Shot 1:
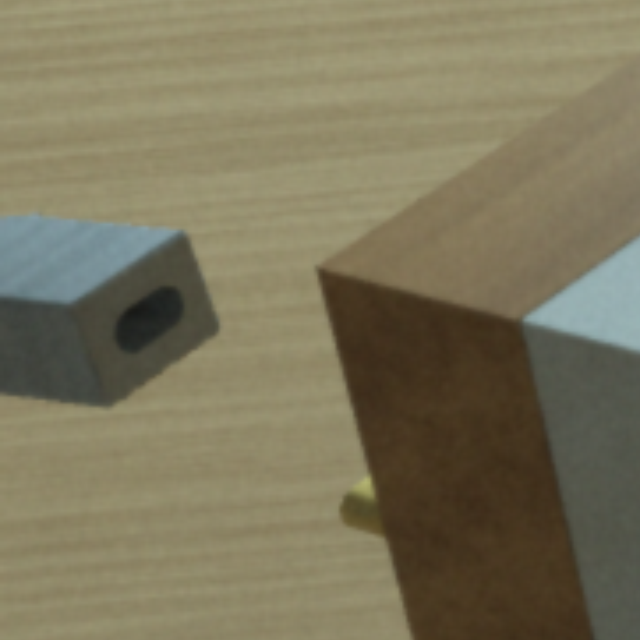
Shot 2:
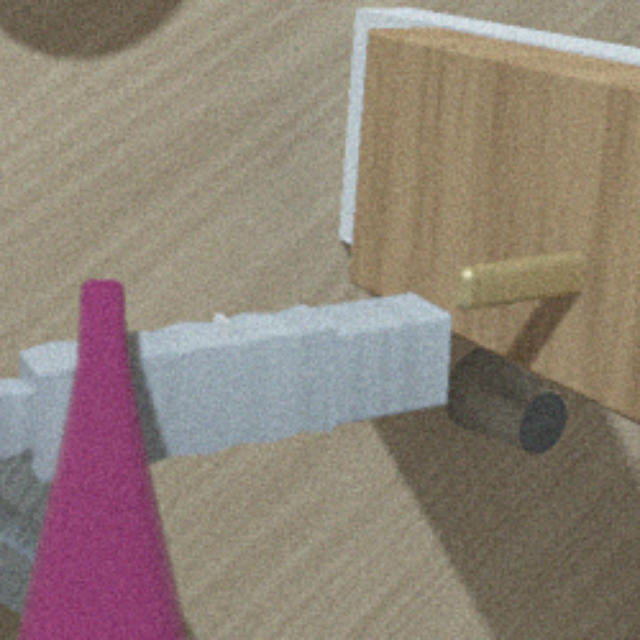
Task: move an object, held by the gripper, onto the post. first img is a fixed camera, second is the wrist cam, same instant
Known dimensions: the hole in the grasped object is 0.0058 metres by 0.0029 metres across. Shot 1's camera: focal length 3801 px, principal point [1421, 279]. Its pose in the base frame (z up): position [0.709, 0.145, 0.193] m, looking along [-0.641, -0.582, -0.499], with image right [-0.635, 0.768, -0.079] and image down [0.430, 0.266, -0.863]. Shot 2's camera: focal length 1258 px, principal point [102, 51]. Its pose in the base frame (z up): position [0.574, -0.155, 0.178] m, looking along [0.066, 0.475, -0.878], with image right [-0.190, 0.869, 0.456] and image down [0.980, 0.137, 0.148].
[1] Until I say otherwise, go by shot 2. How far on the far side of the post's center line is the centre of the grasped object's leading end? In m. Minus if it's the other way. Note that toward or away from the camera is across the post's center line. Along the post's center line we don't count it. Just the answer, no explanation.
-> -0.0087

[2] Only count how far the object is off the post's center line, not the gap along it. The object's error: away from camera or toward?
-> Toward the camera.

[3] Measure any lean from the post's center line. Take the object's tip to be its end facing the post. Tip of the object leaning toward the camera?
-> Yes

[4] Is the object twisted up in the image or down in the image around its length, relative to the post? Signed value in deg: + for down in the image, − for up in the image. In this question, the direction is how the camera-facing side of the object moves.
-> 0
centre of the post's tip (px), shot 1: [364, 492]
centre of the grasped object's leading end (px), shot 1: [149, 319]
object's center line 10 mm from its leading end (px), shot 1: [37, 306]
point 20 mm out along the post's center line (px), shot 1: [139, 424]
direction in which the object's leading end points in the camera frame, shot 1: [0.87, 0.08, -0.48]
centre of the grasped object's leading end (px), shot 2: [430, 347]
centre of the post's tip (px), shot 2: [459, 289]
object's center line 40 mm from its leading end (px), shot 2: [88, 405]
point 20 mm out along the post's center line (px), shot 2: [326, 309]
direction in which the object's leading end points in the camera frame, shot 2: [0.93, -0.06, 0.35]
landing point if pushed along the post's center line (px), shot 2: [521, 331]
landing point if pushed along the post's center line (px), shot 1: [308, 363]

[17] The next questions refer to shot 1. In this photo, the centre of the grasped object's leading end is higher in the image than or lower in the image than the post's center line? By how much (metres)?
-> higher, 0.0066 m

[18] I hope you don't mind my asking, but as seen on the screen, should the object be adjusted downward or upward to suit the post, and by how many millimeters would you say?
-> Downward, 6.6 mm
